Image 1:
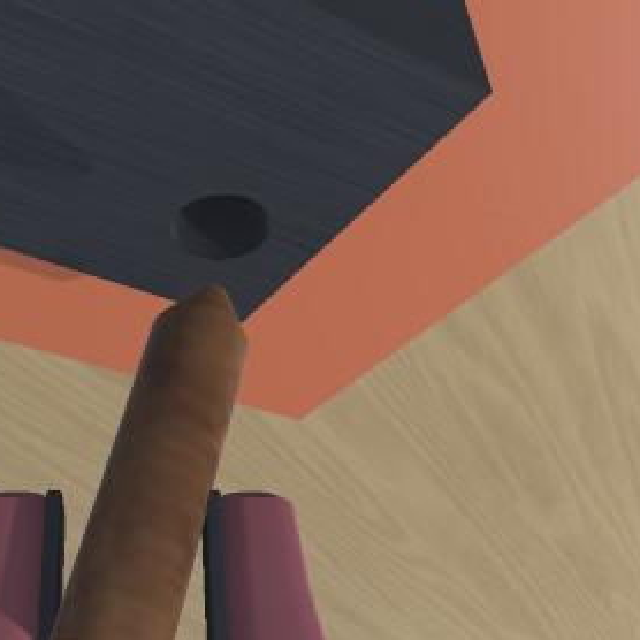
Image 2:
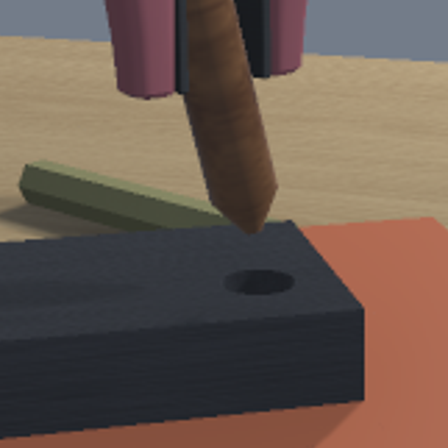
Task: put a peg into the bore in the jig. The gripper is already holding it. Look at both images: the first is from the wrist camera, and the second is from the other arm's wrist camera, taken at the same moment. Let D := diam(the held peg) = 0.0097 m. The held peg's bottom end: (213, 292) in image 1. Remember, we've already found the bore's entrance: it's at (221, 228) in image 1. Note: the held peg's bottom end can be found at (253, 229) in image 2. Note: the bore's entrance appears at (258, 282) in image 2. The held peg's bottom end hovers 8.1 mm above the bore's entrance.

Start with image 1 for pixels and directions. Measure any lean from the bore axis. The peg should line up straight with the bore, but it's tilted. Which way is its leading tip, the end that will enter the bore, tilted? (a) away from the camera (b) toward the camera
a

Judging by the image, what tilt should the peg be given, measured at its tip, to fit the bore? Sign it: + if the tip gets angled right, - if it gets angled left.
-15°

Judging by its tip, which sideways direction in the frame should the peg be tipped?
Left

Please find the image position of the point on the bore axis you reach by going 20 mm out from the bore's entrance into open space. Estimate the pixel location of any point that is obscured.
(232, 392)

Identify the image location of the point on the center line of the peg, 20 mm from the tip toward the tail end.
(163, 464)

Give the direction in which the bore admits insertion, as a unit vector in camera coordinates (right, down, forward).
[0.00, -0.84, 0.54]

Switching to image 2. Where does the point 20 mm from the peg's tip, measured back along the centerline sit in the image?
(220, 100)

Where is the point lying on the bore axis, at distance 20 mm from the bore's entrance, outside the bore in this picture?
(257, 145)

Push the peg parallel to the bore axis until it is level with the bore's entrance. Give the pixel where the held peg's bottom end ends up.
(253, 284)

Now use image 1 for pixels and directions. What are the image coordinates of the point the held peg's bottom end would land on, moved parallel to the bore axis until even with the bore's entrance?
(209, 230)

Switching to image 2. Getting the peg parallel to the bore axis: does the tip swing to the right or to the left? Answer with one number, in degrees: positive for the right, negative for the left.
-12

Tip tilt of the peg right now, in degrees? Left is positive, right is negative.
-12°
